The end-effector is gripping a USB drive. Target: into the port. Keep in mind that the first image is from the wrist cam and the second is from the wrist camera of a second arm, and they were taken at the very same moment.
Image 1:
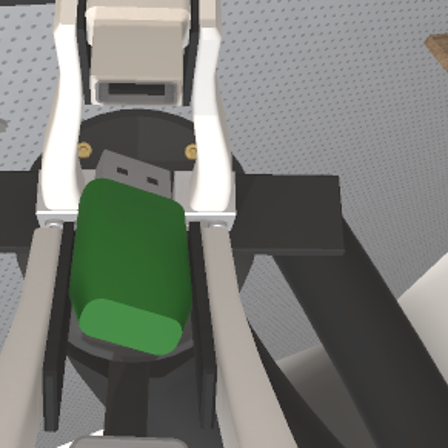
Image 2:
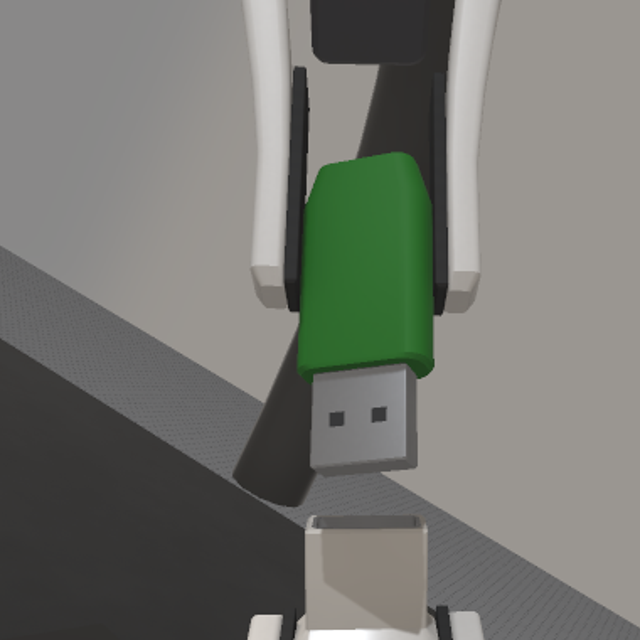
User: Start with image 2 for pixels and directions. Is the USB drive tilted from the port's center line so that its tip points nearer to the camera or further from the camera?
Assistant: Nearer
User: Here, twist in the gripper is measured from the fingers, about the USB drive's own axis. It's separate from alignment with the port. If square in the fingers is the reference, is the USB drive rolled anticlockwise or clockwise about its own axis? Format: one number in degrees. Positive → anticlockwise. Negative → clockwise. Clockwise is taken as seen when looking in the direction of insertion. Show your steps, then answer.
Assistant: Across its tip, its midline runs from (316, 473) to (412, 463)
Square in the fingers, that would run from (312, 468) to (414, 469)
So it's rolled about 20° clockwise
=> -20
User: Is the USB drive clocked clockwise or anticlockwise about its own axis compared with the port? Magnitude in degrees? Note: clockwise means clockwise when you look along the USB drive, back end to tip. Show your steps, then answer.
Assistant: Across its tip, its midline runs from (316, 473) to (412, 463)
Matched to the port, that would run from (312, 468) to (414, 469)
So it's rolled about 20° clockwise
=> 20° clockwise
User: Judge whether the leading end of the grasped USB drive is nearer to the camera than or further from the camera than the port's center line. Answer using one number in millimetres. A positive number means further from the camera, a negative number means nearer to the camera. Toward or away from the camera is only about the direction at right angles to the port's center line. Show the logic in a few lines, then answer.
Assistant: Image 2: tip at (363, 468), port at (366, 522)
Image 1: tip at (132, 170), port at (136, 92)
Let g be the gap along the axis, d the offset away from image 2's camera, and s the offset to the right in image 2
s ≈ -0.4 mm
In image 2 it looks 6.3 mm out along the axis: 0.97 g + 0.25 d = 6.3
In image 1 it looks 13.2 mm out along the axis: 0.79 g - 0.61 d - 0.01 s = 13.2
Solving: g = 9.0 mm, d = -9.9 mm
=> -9.9
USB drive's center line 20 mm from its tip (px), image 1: (132, 236)
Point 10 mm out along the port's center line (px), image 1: (135, 142)
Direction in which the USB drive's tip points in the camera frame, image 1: [-0.06, -0.37, 0.92]
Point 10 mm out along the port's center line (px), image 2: (366, 446)
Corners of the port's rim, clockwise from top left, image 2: (318, 517), (414, 516), (416, 526), (316, 527)
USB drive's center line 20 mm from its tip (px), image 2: (366, 314)
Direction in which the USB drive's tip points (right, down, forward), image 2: [0.01, 0.94, -0.33]
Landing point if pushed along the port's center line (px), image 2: (363, 543)
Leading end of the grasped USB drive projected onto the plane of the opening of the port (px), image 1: (134, 126)
